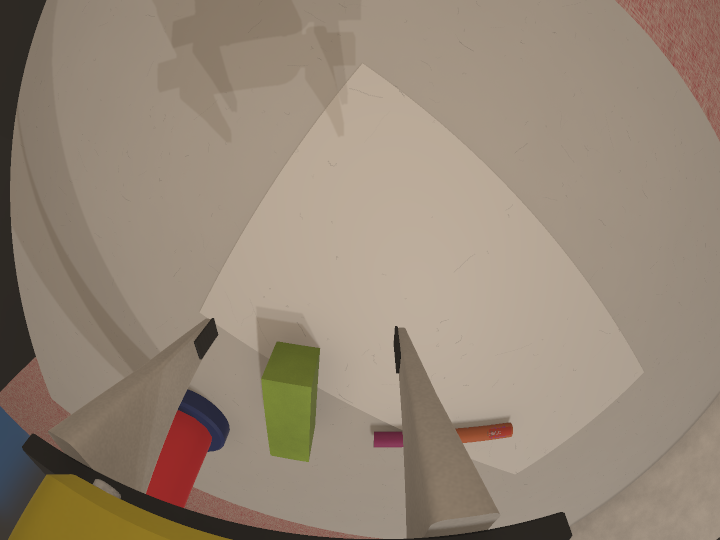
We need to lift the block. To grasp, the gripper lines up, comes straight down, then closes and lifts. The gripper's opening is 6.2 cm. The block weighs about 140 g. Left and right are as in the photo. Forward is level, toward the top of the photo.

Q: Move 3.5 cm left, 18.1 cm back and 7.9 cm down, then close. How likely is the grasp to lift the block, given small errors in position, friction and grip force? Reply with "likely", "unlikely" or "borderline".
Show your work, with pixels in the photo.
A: Open fingertips: (269, 437) and (336, 444)
Their height above the table: 2.7 cm
Way in: clear.
The fingers overlap it by 1.6 cm from their tips.
Width at the pads: 3.4 cm
Once gripped, the pads press on it head-on.
Weight: about 140 g
Center of mass: (292, 407), 4.3 cm horizontally from the middle of where it's gripped
The pads can hold that.
Answer: likely

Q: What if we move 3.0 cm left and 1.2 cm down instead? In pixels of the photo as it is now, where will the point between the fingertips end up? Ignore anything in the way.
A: (231, 310)

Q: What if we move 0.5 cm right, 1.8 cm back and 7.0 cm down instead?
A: (338, 285)
